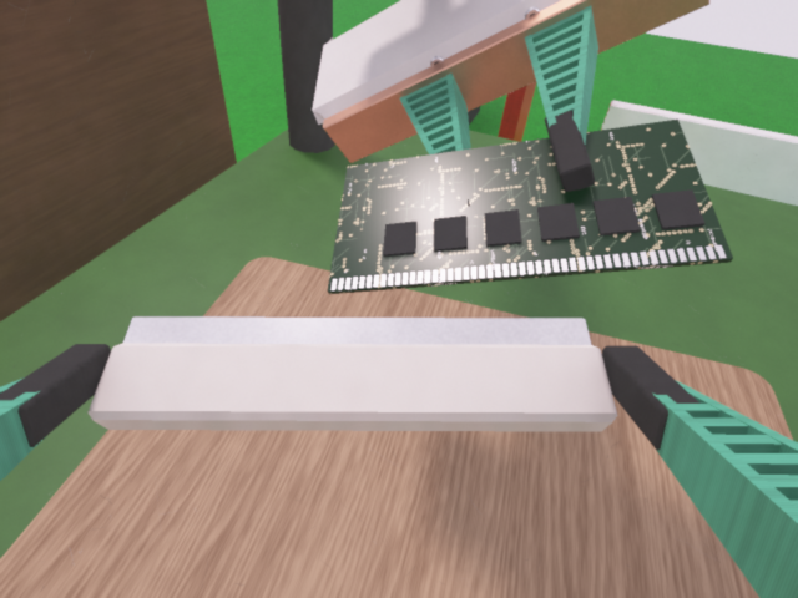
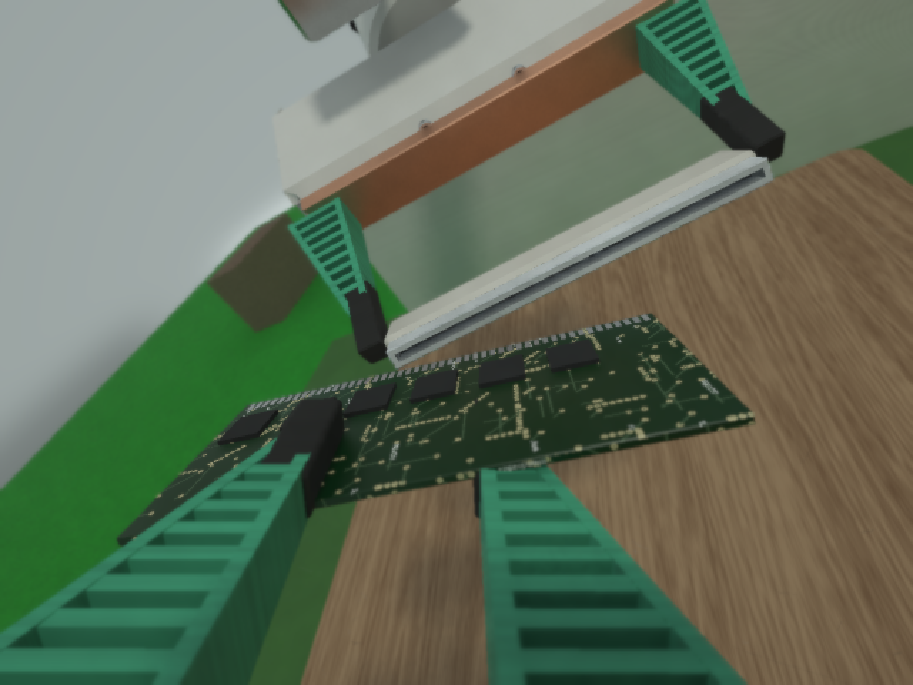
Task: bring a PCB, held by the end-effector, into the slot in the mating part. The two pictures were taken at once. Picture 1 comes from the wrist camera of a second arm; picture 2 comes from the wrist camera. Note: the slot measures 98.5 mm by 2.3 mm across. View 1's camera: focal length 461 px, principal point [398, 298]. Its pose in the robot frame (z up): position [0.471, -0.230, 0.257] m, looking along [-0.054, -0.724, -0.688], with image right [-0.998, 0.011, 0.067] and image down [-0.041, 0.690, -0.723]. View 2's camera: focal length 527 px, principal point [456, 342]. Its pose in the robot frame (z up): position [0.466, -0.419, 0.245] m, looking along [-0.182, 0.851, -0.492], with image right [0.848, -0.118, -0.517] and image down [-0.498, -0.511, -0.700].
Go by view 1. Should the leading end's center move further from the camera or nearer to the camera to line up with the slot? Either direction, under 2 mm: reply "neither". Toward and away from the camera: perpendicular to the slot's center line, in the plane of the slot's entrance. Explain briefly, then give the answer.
View 1: leading end at [511, 278], slot at [359, 323]
View 2: leading end at [438, 364], slot at [569, 271]
Let g be the gap along the axis, d the offset away from view 1's camera, and s the offset to the right in view 1
s ≈ 36.8 mm
In view 1 it looks 13.3 mm out along the axis: 0.87 g - 0.49 d + 0.1 s = 13.3
In view 2 it looks -4.6 mm out along the axis: 0.29 g + 0.88 d - 0.37 s = -4.6
Solving: g = 14.2 mm, d = 5.6 mm
Final answer: nearer
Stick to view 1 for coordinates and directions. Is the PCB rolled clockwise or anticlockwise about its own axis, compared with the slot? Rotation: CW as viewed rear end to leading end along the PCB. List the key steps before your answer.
Across its leading end, its midline runs from [336, 292] to [719, 261]
Matched to the slot, that would run from [327, 270] to [699, 286]
So it's rolled about 13° clockwise
Final answer: clockwise
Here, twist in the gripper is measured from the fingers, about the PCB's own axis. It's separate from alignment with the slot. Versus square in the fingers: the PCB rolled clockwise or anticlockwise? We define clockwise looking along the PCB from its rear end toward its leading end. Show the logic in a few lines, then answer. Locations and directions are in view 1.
Across its leading end, its midline runs from [336, 292] to [719, 261]
Square in the fingers, that would run from [355, 313] to [731, 228]
So it's rolled about 15° anticlockwise
Final answer: anticlockwise
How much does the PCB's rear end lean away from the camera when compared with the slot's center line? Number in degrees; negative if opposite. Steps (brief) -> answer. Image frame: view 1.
Leading end at [511, 278]
30 mm back along its center line: [503, 191]
If it were straight, that would be at [497, 193]
The difference has a component of 2.3 px nearer to the camera
At about 2.61 px/mm, that's 2.3 / 2.61 = 0.9 mm
Its rear end leans asin(0.9 / 30) = 2° that way, so its leading end points further from the camera
Final answer: -2
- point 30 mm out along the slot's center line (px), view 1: [365, 226]
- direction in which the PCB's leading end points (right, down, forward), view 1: [-0.06, 0.85, -0.52]
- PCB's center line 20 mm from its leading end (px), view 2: [429, 401]
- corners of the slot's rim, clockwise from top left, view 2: [400, 351], [755, 171], [758, 181], [405, 359]
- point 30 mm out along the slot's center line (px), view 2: [600, 304]
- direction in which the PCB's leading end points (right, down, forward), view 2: [0.06, -0.33, 0.94]
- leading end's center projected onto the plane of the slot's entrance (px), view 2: [440, 343]
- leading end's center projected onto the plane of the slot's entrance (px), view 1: [518, 327]
